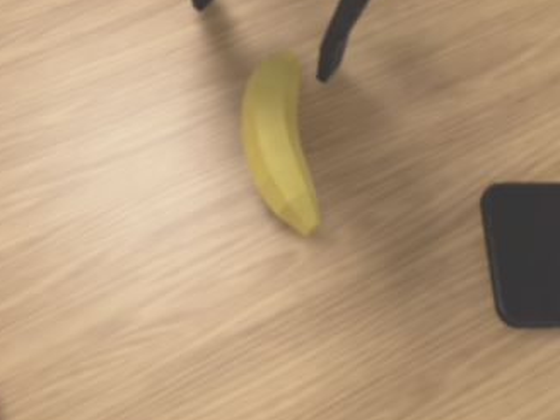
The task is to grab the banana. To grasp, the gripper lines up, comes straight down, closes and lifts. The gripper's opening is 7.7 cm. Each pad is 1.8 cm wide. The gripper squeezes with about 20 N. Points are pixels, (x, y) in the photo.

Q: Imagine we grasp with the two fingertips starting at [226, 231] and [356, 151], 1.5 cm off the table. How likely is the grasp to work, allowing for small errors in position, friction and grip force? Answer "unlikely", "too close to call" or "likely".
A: too close to call
